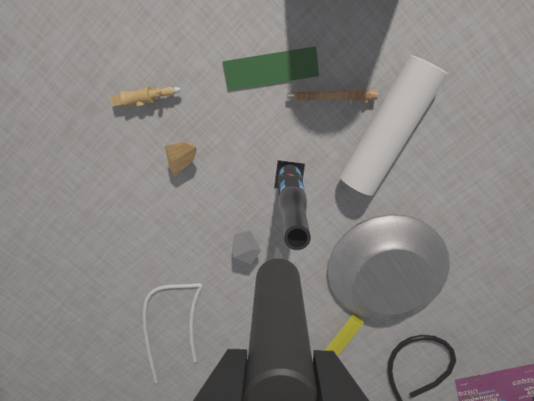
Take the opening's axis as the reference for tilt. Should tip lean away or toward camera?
toward
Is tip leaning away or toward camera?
away
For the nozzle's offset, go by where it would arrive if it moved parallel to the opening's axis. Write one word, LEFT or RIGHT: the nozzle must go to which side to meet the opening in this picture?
RIGHT
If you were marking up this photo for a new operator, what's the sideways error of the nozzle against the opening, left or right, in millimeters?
Left, 10.6 mm
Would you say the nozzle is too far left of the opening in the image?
Yes
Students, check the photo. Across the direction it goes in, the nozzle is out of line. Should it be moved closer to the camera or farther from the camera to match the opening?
Farther
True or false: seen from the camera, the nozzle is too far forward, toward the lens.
True
